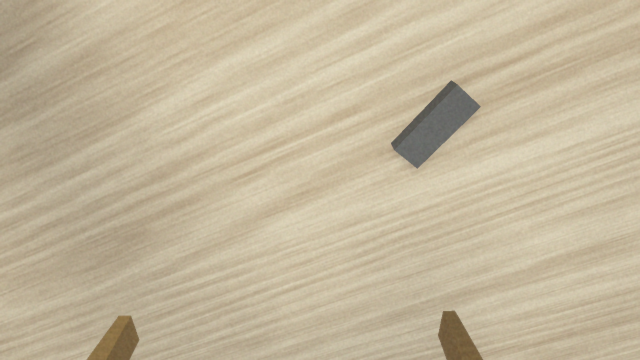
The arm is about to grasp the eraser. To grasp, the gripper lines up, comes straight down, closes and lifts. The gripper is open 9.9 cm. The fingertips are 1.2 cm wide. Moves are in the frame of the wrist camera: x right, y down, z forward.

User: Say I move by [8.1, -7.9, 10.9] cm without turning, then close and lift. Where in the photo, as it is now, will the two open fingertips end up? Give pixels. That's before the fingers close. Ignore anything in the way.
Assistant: [353, 129] and [512, 128]

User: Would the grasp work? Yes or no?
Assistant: Yes

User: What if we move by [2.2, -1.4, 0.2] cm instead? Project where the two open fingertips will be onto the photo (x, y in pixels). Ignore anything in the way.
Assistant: [205, 283] and [505, 279]

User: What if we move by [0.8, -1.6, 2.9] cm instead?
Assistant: [192, 258] and [437, 255]
